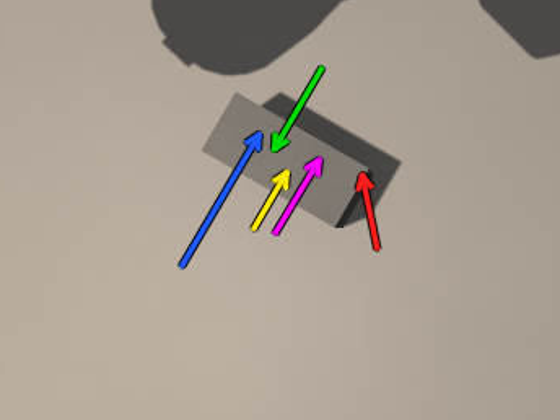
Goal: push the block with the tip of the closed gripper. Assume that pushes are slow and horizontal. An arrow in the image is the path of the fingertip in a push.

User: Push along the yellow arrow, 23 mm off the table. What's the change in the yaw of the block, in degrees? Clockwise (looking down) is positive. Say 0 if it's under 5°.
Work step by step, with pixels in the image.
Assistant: The push goes from [253, 228] to [286, 172].
In the image, it goes mostly up.
The center of mass is at [292, 163].
The push's line passes through the center of mass.
Pushing up, through the center of mass, slides it with almost no turn.
Answer: 0
